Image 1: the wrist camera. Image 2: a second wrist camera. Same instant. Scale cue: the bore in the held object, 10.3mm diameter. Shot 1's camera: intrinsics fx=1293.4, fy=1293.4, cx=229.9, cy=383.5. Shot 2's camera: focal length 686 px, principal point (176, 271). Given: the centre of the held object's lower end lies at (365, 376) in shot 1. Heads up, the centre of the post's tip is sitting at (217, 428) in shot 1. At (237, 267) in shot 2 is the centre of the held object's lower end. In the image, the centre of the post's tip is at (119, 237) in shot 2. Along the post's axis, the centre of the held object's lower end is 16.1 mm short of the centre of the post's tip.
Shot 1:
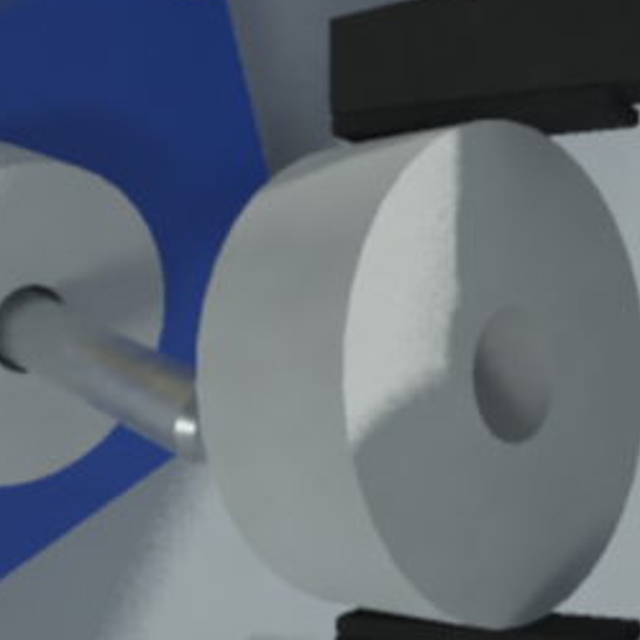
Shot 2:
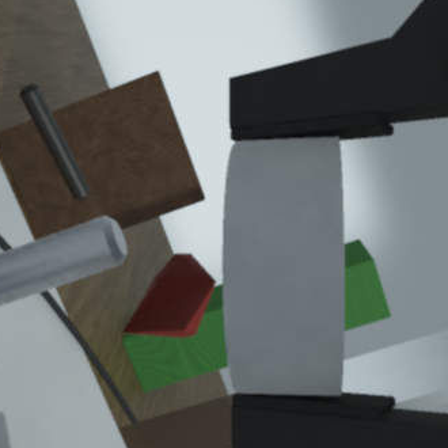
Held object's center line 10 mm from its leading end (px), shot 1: (462, 375)
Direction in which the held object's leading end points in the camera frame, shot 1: [-0.67, 0.00, 0.74]
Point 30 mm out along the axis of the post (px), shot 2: (305, 173)
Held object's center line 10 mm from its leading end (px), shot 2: (305, 266)
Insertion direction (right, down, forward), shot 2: [-0.93, 0.31, 0.17]
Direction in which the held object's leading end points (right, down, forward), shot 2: [-0.98, 0.01, 0.19]
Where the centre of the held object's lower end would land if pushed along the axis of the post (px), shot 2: (139, 299)
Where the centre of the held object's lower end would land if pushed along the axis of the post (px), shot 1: (240, 323)
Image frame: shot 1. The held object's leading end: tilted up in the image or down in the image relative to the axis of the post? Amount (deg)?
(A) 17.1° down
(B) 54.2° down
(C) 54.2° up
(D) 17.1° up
A
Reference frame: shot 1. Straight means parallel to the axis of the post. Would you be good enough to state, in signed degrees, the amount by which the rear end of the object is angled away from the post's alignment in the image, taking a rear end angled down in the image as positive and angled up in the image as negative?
-17.1°
